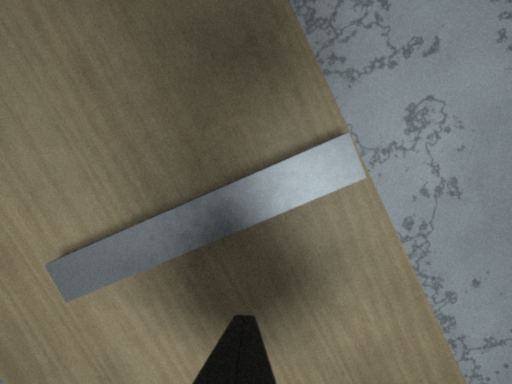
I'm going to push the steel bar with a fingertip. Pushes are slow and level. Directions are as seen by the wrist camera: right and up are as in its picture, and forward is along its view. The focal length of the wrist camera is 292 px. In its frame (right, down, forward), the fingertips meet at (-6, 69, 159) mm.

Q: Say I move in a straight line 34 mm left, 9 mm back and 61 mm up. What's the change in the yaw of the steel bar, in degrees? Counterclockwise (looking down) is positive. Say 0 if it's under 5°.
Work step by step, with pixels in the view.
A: The push goes from (244, 318) to (177, 208).
In the view, it goes mostly up.
The center of mass is at (200, 220).
The push's line passes left of the center of mass.
Pushing up, left of the center of mass, turns it clockwise.
Answer: -18

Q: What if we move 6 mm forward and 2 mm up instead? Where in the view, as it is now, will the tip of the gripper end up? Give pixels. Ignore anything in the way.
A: (245, 310)

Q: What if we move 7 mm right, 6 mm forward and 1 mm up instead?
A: (257, 312)

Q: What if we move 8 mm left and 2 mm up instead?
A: (231, 315)
